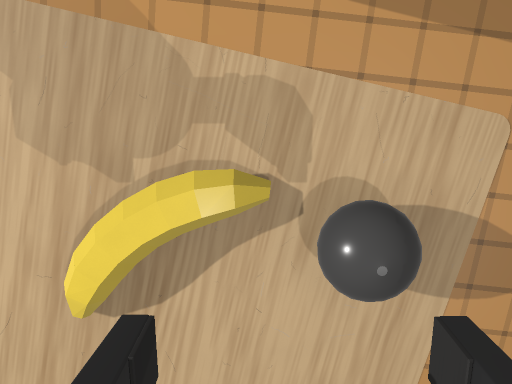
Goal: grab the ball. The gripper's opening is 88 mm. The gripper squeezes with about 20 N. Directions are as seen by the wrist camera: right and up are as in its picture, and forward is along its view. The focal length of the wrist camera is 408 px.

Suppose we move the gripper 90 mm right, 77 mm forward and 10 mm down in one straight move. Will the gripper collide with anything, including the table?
No.

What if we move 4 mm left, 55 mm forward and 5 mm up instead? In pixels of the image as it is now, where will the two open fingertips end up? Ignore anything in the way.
(178, 289) and (371, 290)

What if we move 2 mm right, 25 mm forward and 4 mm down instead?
(179, 331) and (408, 332)

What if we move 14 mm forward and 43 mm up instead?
(166, 210) and (414, 210)
